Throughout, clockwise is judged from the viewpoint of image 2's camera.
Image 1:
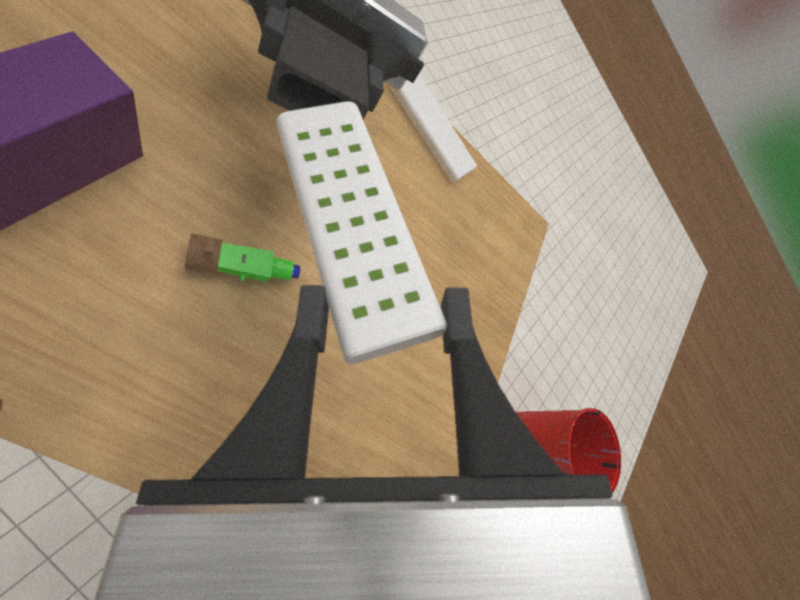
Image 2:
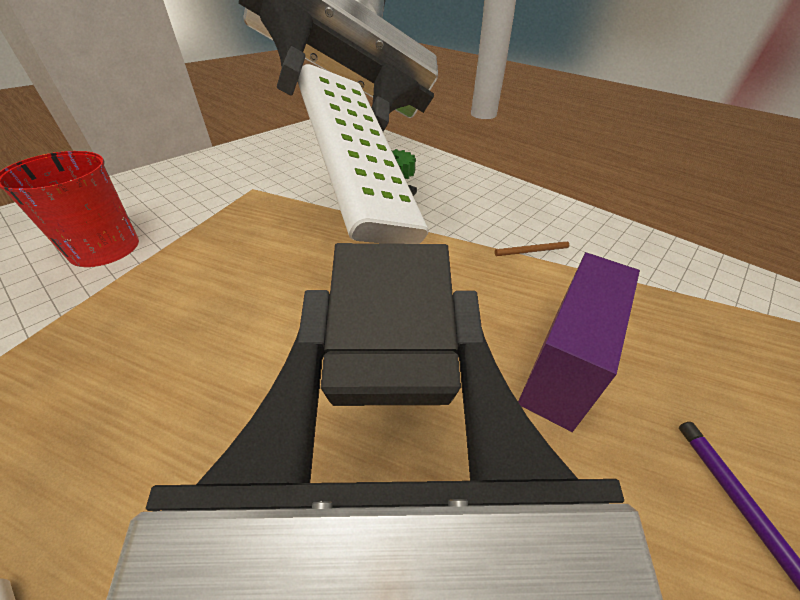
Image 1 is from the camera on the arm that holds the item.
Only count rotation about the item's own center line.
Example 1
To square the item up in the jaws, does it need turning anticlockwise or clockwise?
Clockwise
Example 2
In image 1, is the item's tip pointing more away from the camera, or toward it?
Away
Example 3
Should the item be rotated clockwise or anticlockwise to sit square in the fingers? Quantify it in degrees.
Clockwise, 2°
